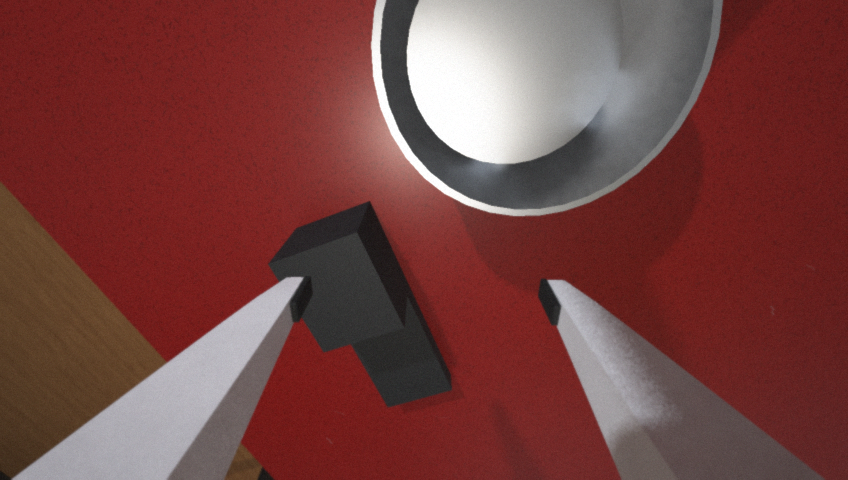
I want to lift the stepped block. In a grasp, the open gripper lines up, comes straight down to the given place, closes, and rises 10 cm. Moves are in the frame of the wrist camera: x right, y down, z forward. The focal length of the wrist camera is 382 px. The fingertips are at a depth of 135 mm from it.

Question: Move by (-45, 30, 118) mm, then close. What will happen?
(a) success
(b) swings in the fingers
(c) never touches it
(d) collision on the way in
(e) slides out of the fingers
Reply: a
